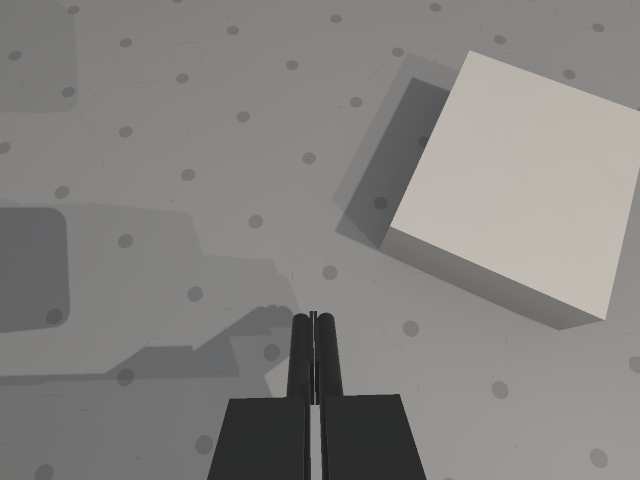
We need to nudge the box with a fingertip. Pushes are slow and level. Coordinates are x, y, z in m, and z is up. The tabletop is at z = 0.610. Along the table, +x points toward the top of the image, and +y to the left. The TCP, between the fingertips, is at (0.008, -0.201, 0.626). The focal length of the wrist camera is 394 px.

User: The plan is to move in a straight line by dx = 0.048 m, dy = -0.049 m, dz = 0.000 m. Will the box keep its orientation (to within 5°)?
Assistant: No.

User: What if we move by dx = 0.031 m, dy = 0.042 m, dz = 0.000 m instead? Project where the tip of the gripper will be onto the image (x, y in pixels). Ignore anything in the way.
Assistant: (190, 238)

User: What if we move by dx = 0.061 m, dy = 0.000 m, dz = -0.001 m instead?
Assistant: (314, 164)

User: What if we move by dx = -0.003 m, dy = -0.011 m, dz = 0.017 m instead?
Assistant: (353, 334)

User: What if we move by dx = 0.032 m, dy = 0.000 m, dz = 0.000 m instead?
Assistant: (314, 236)

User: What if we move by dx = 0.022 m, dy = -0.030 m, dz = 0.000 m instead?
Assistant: (403, 264)

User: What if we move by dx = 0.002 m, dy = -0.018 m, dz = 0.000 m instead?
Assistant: (371, 324)
